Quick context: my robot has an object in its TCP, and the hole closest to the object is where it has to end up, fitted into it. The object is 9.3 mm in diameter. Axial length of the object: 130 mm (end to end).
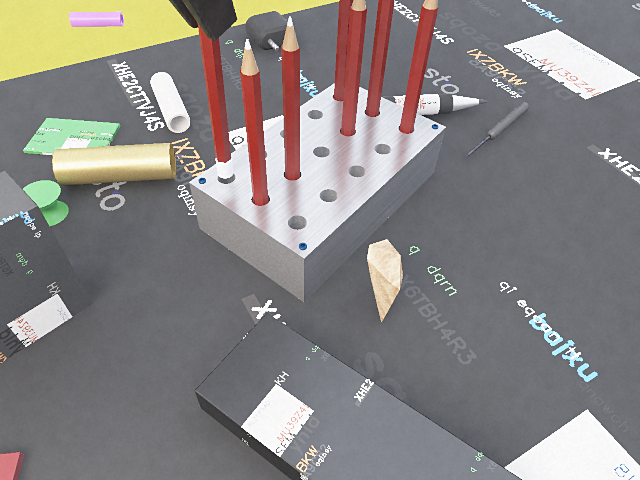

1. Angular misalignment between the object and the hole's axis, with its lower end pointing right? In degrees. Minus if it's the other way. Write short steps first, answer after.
Lower end at (225, 174)
50 mm back along its center line: (217, 104)
If it were straight, that would be at (214, 102)
The difference has a component of 2.1 px right
At about 1.93 px/mm, that's 2.1 / 1.93 = 1.1 mm
Its upper end leans asin(1.1 / 50) = 1° that way, so its lower end points left
Answer: -1

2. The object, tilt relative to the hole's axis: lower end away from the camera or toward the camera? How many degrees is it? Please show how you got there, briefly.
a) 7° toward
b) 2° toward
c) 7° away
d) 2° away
Lower end at (225, 174)
50 mm back along its center line: (217, 104)
If it were straight, that would be at (214, 102)
The difference has a component of 2.1 px toward the camera
At about 1.11 px/mm, that's 2.1 / 1.11 = 1.9 mm
Its upper end leans asin(1.9 / 50) = 2° that way, so its lower end points away from the camera
Answer: d

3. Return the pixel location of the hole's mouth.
(226, 177)

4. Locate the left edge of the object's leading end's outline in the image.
(219, 174)

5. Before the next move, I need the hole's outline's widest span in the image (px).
18

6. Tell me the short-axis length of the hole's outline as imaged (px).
12

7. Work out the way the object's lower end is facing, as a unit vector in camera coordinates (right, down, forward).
[-0.06, 0.62, 0.78]

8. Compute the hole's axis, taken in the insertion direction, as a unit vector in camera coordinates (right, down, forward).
[-0.03, 0.65, 0.76]

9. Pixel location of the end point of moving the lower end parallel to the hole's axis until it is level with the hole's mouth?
(225, 176)

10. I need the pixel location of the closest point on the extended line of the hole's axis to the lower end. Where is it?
(226, 174)

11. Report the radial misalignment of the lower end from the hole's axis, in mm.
0.8
